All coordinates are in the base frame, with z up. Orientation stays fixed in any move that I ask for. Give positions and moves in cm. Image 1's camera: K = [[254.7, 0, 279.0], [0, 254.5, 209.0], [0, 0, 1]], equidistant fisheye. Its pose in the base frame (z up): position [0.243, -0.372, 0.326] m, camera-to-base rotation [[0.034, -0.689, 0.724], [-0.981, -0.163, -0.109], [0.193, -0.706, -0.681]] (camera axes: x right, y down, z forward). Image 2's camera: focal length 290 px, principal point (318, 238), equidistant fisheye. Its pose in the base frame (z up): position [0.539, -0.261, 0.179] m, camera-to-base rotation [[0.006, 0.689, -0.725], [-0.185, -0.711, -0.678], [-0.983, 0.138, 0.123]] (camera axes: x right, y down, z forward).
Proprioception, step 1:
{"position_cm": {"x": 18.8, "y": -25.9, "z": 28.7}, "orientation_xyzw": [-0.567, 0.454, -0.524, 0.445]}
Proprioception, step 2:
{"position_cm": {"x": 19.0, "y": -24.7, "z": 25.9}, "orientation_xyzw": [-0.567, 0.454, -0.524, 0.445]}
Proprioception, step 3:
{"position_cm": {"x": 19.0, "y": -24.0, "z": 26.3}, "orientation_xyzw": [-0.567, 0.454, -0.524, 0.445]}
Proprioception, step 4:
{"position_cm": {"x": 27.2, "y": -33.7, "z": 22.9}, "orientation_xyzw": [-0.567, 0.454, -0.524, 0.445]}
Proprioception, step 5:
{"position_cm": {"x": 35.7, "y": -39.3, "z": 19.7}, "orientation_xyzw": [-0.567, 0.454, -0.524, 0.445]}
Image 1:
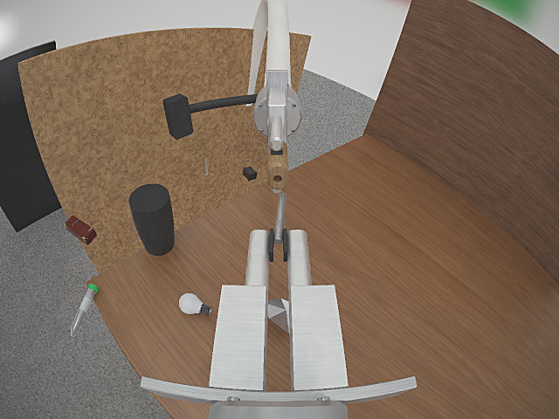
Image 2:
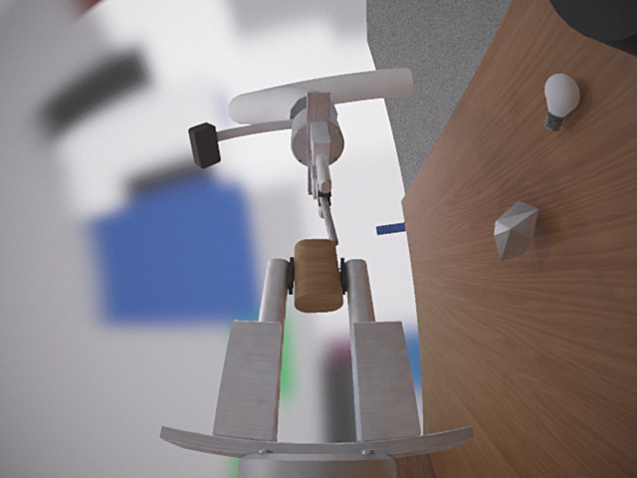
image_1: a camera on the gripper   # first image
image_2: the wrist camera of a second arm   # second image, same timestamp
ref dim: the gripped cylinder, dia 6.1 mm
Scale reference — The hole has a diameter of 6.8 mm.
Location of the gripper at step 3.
{"x": 19.0, "y": -24.0, "z": 26.3}
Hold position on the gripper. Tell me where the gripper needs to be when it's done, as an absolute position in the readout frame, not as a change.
{"x": 35.7, "y": -39.3, "z": 19.7}
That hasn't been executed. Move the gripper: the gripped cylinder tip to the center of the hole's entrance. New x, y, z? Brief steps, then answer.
Now at {"x": 35.7, "y": -39.3, "z": 19.7}
Move by {"x": 0.6, "y": 0.7, "z": 1.1}
x: 35.7 + 0.6 = 36.3
y: -39.3 + 0.7 = -38.6
z: 19.7 + 1.1 = 20.8
So: {"x": 36.3, "y": -38.6, "z": 20.8}
